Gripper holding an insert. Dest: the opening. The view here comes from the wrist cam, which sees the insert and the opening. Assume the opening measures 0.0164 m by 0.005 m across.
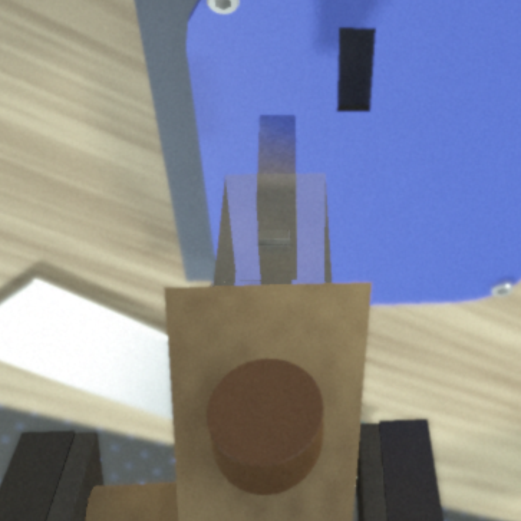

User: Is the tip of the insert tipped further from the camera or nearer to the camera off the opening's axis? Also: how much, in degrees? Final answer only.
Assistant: 0.0°
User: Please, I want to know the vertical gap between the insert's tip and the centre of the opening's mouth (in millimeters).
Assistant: 11.5
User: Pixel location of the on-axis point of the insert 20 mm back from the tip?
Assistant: (277, 278)
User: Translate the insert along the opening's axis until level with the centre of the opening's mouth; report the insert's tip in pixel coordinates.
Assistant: (280, 93)
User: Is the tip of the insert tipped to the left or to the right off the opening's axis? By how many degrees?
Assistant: 0.0°
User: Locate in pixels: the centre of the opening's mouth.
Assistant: (355, 71)
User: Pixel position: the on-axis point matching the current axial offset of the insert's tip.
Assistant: (359, 131)
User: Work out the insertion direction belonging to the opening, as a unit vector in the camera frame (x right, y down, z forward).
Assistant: [-0.09, -0.76, 0.65]
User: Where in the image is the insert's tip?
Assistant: (279, 153)
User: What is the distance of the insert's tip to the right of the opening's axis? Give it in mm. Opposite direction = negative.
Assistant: -10.7
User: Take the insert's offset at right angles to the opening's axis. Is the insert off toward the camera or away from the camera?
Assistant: away from the camera
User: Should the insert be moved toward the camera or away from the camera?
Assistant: toward the camera
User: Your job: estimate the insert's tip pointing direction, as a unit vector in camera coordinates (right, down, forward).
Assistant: [-0.09, -0.76, 0.65]
